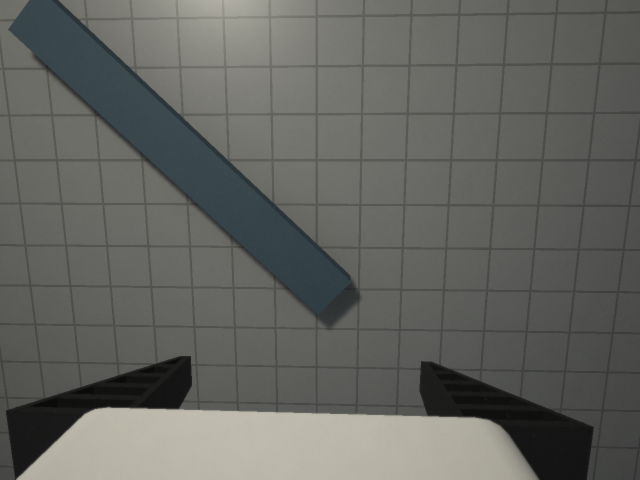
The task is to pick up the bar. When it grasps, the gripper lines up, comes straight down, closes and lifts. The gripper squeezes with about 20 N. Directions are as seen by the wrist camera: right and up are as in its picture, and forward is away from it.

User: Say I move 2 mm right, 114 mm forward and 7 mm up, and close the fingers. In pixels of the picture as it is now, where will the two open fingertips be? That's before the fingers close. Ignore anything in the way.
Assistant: [250, 303] and [379, 305]

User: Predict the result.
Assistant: A finger catches its edge, and pushes it aside.

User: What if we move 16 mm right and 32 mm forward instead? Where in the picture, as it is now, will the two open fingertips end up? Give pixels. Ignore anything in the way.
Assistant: [249, 347] and [437, 351]
